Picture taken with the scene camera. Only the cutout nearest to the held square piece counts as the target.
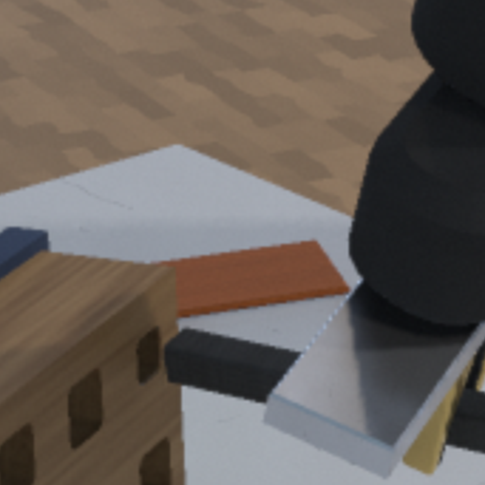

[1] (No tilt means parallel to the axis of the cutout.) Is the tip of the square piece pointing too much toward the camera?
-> No
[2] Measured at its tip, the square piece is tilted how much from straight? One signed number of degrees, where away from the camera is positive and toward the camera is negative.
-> +8°
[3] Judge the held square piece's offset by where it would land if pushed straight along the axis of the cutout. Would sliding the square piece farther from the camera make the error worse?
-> Yes
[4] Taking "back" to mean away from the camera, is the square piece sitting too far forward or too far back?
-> too far back
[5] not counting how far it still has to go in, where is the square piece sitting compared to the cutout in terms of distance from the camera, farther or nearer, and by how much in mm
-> farther, 2 mm
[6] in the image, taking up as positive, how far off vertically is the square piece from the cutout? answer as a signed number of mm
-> +1 mm
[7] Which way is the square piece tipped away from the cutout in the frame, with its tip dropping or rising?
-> rising
